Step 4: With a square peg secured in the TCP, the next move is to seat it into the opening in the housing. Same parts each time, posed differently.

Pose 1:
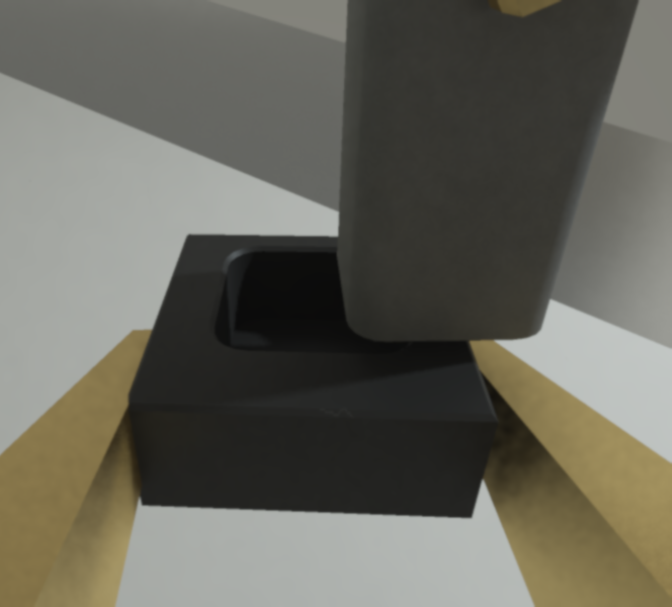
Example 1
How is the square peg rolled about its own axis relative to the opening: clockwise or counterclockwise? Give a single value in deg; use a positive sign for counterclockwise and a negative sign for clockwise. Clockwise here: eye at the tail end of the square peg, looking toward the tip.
2

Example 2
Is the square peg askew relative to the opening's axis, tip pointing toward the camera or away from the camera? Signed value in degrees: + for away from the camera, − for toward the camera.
2

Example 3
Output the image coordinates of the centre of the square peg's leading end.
[429, 288]

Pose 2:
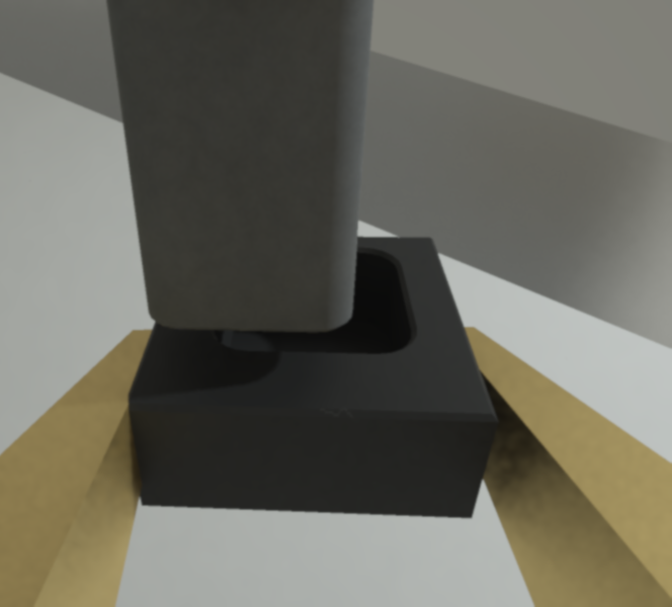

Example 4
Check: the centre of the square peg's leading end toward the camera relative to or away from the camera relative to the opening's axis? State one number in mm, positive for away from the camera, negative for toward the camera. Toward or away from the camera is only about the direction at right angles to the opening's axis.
-8.2

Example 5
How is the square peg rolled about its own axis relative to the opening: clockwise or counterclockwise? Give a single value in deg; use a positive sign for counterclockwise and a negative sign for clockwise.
0

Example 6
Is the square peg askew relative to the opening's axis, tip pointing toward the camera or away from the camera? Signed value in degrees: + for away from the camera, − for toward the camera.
-3

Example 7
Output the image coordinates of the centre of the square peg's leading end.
[255, 282]

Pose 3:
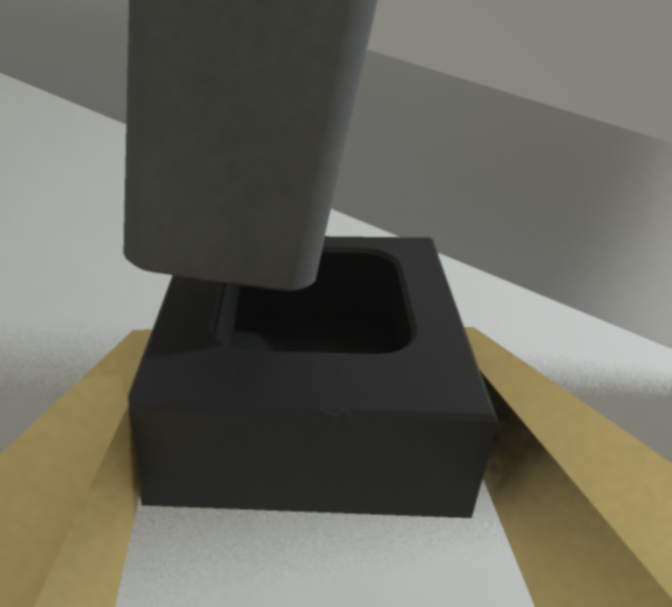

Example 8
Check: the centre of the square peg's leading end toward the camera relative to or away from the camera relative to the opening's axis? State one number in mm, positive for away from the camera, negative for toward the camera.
2.4

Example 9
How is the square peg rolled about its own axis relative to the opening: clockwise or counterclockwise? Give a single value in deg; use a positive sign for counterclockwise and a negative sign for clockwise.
2

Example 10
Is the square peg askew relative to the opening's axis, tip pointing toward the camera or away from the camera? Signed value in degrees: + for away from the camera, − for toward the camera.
-1

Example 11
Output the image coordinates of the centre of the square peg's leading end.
[225, 239]

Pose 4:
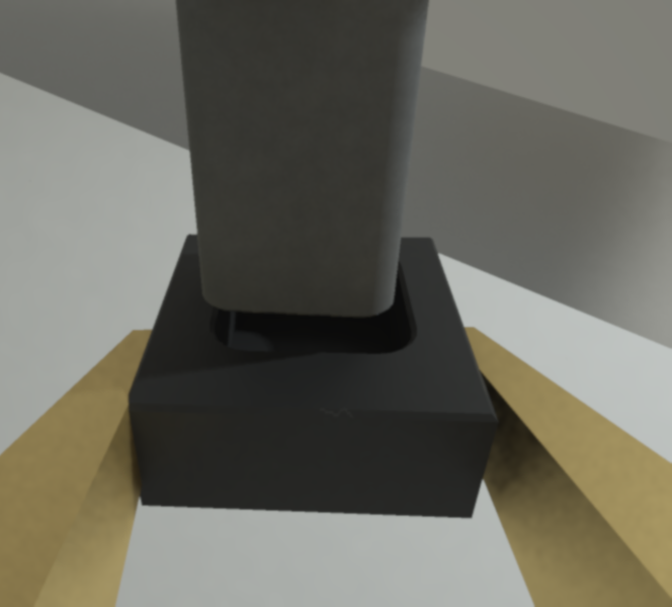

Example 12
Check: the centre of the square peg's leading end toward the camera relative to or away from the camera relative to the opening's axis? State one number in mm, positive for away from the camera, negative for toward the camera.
0.1

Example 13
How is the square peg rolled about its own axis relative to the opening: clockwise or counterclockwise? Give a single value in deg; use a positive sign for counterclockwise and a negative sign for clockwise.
-3

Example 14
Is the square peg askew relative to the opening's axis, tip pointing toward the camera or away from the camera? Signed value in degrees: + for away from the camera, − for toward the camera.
0

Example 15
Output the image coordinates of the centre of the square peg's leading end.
[300, 267]

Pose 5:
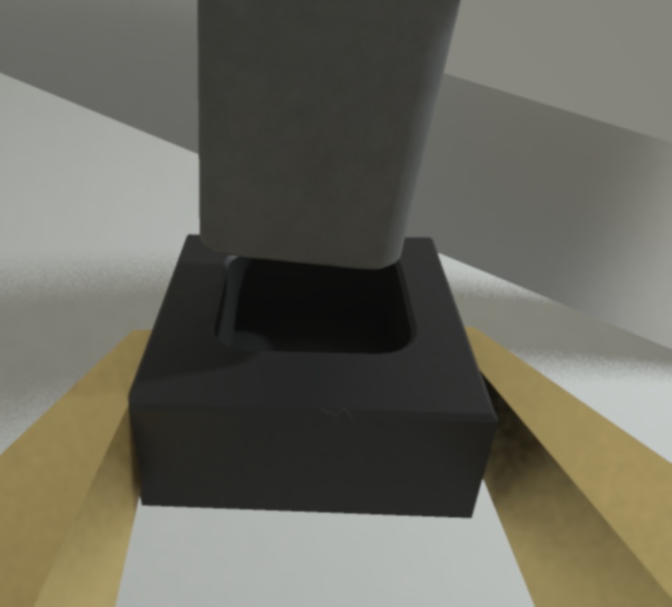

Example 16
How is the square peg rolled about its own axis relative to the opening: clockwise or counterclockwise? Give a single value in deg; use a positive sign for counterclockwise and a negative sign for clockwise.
-2

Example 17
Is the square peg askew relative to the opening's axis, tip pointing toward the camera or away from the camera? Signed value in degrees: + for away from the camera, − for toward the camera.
4

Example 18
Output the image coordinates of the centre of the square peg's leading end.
[302, 214]

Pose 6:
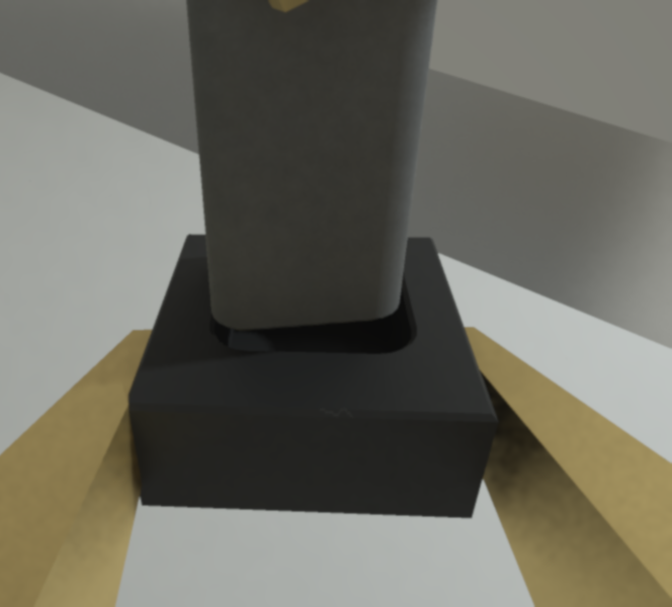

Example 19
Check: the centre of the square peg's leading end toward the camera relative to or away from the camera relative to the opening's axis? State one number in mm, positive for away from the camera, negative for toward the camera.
0.1

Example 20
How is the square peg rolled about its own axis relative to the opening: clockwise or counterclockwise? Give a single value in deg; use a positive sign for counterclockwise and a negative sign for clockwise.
10

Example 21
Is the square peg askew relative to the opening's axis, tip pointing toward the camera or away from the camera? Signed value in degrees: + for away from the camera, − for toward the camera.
0

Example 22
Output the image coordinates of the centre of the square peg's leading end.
[296, 277]

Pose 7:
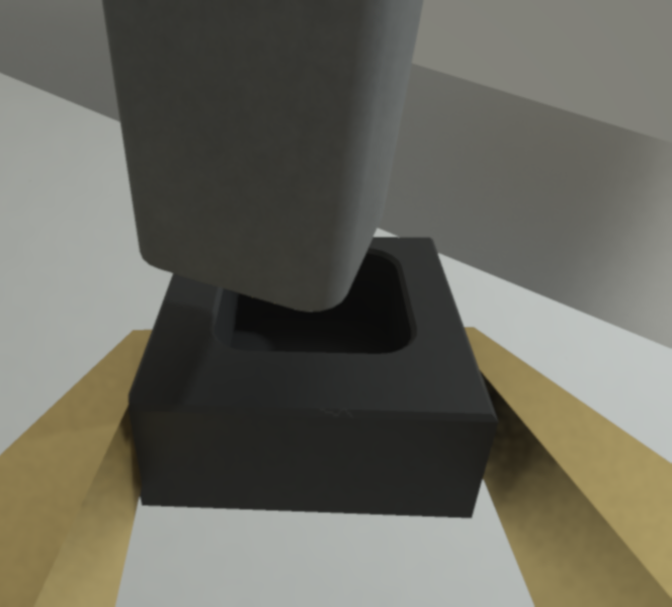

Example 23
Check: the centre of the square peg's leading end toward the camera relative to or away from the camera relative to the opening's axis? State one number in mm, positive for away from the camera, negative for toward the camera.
-11.6

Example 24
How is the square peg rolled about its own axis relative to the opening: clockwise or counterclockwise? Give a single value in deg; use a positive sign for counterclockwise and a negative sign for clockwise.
-18

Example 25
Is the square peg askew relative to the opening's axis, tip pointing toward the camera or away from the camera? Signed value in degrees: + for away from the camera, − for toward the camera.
9

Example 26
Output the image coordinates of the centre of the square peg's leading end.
[267, 231]
